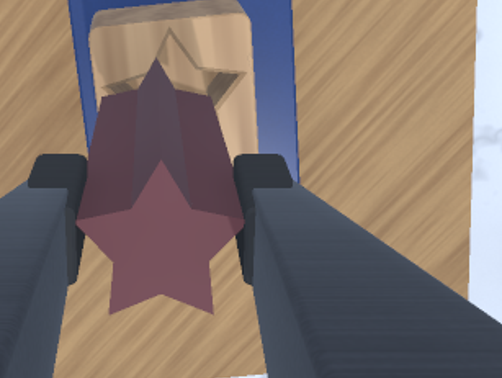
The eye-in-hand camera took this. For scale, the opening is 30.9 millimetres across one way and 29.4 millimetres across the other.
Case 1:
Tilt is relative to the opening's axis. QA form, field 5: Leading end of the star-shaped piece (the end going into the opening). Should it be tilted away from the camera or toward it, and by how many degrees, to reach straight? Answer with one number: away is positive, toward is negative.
-3°

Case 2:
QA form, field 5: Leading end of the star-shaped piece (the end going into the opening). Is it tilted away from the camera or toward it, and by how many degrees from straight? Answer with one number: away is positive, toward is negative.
3°

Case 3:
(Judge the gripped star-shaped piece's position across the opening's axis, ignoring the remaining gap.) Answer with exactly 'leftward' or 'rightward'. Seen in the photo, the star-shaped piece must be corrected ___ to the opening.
rightward

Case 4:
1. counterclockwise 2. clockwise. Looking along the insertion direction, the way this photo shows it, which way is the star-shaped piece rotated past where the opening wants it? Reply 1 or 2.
2

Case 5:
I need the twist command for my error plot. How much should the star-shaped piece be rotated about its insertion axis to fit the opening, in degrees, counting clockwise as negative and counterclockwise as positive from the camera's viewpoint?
6°
